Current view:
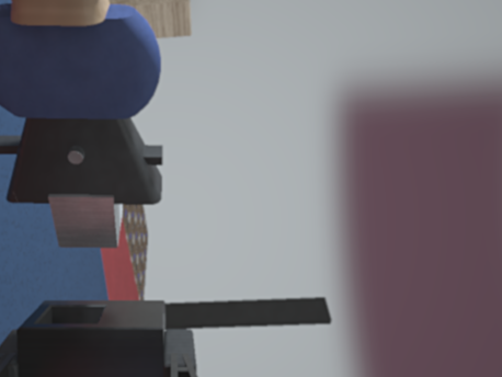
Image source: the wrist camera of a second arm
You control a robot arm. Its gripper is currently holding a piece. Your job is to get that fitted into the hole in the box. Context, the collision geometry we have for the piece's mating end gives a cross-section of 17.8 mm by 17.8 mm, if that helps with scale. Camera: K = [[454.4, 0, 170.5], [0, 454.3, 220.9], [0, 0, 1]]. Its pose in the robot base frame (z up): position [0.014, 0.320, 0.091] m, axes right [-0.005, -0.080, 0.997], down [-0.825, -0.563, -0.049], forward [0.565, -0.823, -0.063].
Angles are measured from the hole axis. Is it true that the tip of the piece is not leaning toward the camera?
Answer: Yes
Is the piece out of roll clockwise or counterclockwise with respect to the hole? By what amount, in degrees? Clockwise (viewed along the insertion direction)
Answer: 0°
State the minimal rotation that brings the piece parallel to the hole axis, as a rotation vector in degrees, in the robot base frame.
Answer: [0, 3, -35]
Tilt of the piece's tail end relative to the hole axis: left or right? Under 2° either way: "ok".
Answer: left
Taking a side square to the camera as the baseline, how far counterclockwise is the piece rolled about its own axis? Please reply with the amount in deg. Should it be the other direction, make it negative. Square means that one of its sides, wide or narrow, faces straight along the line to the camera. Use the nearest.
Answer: -13
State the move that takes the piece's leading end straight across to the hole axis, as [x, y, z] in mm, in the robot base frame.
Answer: [-0.1, 0.7, -6.9]
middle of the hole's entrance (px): (72, 313)
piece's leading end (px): (92, 229)
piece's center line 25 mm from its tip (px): (83, 163)
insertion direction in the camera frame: [0.00, 0.99, 0.11]
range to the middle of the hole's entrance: 15.4 cm
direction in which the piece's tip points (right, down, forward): [-0.01, 0.75, 0.66]
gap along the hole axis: 27.6 mm
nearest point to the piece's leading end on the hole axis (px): (70, 229)
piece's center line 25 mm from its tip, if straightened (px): (90, 149)
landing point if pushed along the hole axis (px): (94, 313)
